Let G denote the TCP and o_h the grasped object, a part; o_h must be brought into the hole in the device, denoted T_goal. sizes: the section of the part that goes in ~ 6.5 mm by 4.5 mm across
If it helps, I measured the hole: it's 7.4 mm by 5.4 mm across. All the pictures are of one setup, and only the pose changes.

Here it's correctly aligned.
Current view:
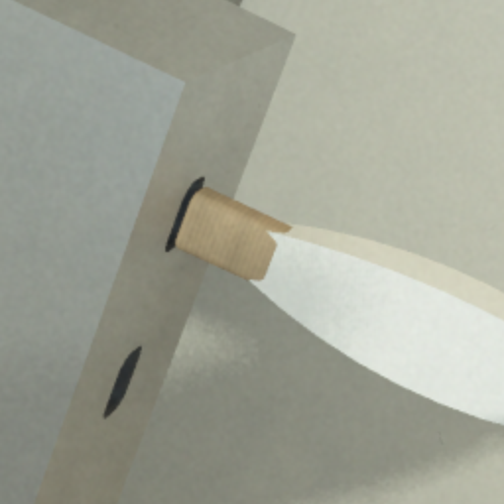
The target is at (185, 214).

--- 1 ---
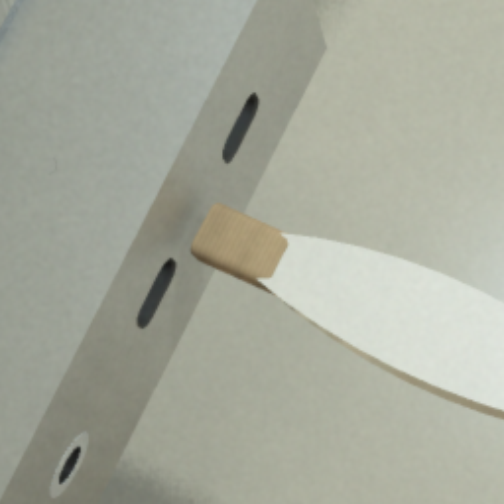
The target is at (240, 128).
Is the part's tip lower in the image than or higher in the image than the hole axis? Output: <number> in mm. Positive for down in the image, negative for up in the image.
12
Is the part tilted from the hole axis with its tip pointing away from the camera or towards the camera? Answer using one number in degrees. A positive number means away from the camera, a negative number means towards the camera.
8
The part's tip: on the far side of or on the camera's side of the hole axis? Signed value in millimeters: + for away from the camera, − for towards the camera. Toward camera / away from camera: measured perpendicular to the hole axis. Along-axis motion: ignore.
-1
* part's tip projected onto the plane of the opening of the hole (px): (193, 224)

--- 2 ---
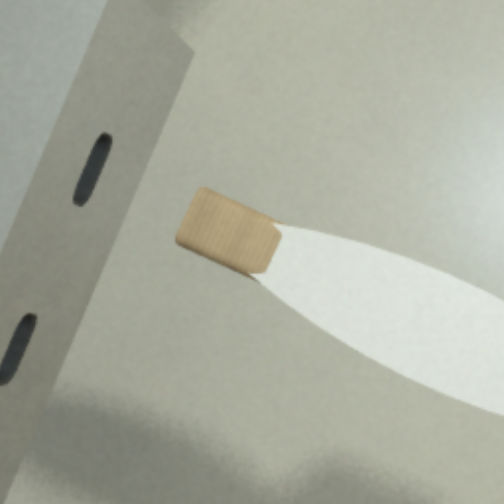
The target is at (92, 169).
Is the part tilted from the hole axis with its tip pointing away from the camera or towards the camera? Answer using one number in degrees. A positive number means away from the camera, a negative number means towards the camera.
0
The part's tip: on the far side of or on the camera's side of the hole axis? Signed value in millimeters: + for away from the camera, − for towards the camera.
-5
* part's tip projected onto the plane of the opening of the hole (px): (76, 167)

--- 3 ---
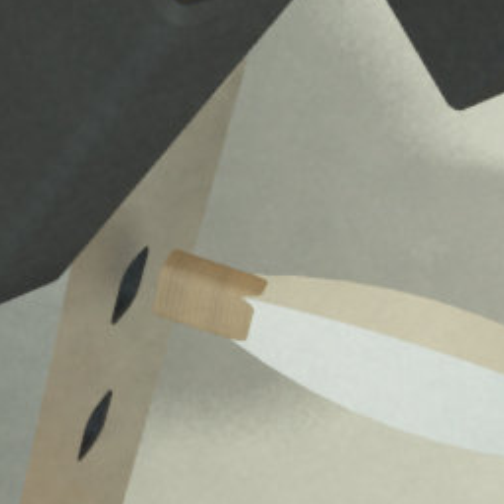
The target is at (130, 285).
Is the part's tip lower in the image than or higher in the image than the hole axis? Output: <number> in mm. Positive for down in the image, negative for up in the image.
-2
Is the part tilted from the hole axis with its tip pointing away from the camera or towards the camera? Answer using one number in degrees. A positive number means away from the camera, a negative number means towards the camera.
-3
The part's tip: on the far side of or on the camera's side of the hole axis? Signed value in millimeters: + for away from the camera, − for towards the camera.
1
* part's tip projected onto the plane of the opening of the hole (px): (139, 270)
